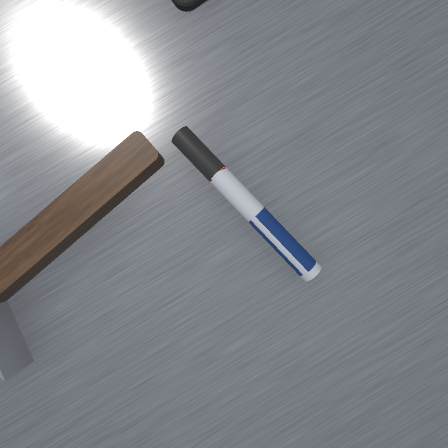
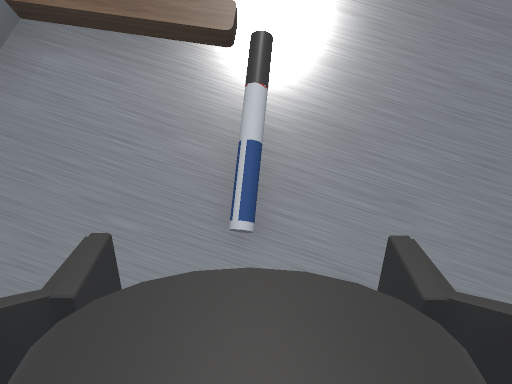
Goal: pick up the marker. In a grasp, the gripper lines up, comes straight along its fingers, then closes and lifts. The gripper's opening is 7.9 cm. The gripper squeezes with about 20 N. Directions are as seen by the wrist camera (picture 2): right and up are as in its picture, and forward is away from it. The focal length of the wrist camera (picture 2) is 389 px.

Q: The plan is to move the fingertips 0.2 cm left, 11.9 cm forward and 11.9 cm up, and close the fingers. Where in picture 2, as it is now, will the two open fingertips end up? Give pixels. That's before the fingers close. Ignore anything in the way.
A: (184, 30) and (315, 32)

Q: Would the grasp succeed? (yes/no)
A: no

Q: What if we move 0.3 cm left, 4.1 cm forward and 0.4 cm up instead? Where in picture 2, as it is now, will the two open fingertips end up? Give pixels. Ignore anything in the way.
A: (145, 235) and (341, 236)
